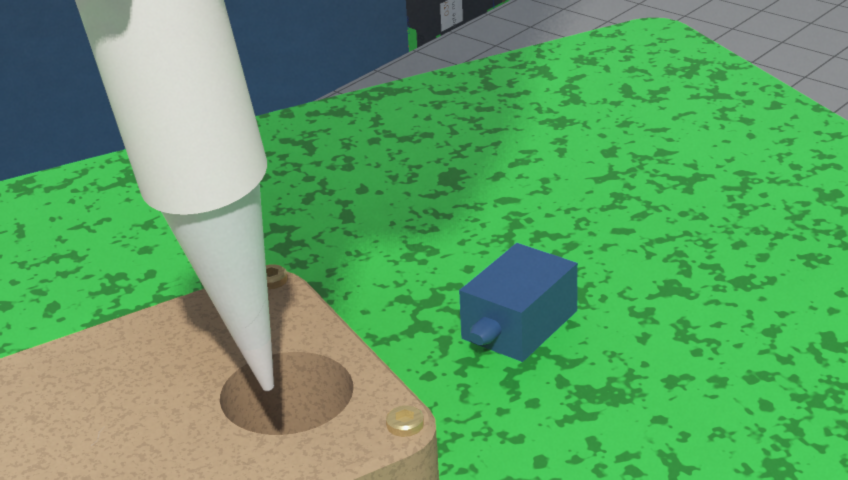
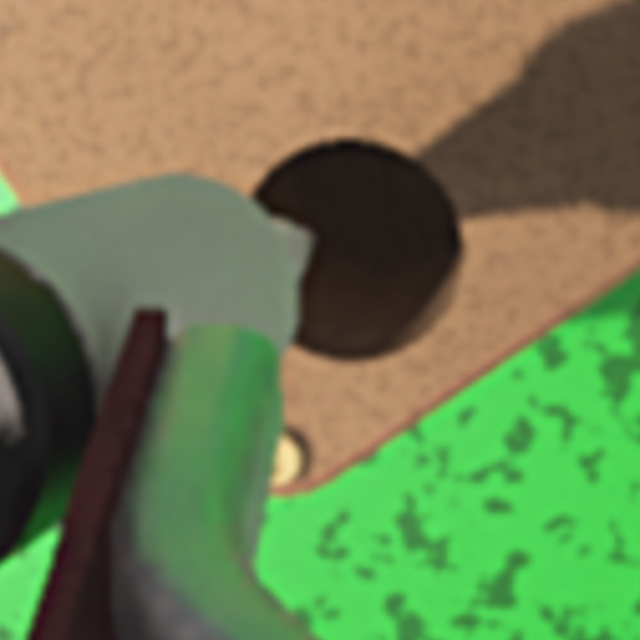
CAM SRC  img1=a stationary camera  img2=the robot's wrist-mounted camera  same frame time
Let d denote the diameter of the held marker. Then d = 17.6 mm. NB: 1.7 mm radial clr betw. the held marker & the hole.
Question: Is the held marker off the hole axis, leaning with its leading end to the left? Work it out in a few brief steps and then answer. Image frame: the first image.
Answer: Leading end at (268, 386)
50 mm back along its center line: (185, 114)
If it were straight, that would be at (227, 92)
The difference has a component of 44.1 px to the left
At about 7.57 px/mm, that's 44.1 / 7.57 = 5.8 mm
Its rear end leans asin(5.8 / 50) = 7° that way, so its leading end points to the right
Answer: No

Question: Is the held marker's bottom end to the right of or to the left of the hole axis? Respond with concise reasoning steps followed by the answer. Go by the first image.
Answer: Leading end at (268, 386), hole at (286, 391)
Gap along the axis ≈ 3.9 mm
Pushed straight in, it lands at (270, 406)
Its miss has a component of 17.7 px to the left
Scale that way ≈ 6.48 px/mm
Offset = 17.7 / 6.48 = 2.7 mm
Answer: Left

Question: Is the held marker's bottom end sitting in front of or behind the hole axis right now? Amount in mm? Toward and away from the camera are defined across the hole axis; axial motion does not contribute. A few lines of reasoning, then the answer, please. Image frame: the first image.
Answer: The first image: leading end at (268, 386), hole at (286, 391)
The second image: leading end at (303, 239), hole at (349, 251)
Let g be the gap along the axis, d the offset away from the first image's camera, and s the offset to the right in the first image
s ≈ -2.7 mm
In the first image it looks 1.2 mm out along the axis: 0.79 g + 0.61 d = 1.2
In the second image it looks 0.8 mm out along the axis: 0.22 g - 0.63 d + 0.74 s = 0.8
Solving: g = 3.9 mm, d = -3.1 mm
Answer: 3.1 mm in front

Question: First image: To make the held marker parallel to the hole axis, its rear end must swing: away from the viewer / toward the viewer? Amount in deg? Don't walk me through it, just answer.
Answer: 5° away

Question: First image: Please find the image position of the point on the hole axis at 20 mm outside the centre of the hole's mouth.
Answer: (272, 285)

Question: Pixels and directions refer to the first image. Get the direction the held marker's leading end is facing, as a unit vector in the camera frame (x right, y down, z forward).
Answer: [0.15, 0.78, 0.60]

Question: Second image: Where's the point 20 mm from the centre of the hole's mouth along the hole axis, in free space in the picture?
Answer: (327, 298)

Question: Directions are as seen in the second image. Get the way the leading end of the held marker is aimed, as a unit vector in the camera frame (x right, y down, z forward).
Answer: [0.10, -0.06, 0.99]

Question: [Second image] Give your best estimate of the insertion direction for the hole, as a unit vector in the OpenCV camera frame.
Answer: [-0.01, -0.15, 0.99]

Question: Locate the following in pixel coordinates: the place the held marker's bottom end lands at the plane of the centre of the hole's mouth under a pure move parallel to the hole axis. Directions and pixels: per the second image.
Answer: (308, 231)
